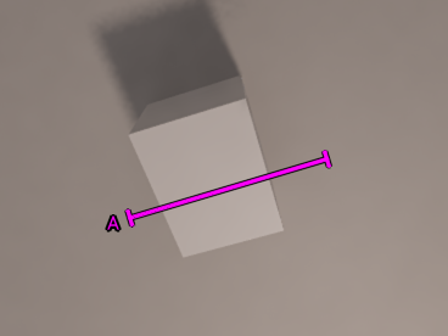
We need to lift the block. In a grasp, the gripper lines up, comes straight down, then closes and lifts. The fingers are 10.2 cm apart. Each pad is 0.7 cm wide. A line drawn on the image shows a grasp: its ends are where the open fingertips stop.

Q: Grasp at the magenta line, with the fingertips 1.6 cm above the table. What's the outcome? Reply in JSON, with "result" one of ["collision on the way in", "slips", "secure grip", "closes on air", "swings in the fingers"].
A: {"result": "secure grip"}
